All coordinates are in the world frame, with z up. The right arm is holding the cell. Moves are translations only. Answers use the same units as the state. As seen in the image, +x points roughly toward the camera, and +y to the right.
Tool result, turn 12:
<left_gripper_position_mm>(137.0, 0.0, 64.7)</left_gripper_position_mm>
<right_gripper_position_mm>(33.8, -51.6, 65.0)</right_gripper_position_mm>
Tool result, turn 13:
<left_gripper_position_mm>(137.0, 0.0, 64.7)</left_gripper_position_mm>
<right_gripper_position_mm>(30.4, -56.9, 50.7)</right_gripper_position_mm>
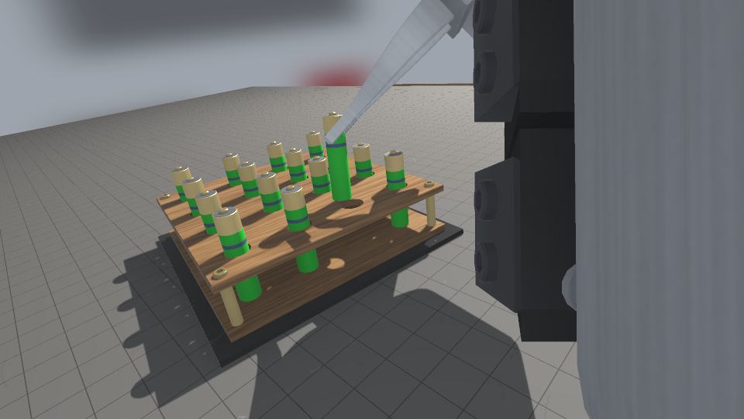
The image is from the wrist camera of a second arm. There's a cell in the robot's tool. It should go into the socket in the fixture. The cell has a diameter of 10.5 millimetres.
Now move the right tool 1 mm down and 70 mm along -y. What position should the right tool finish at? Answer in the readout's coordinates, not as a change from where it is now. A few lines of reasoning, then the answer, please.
Now at (30.4, -56.9, 50.7)
Move by (0.0, -70.0, -1.0)
x: 30.4 + 0.0 = 30.4
y: -56.9 - 70.0 = -126.9
z: 50.7 - 1.0 = 49.7
Final answer: (30.4, -126.9, 49.7)
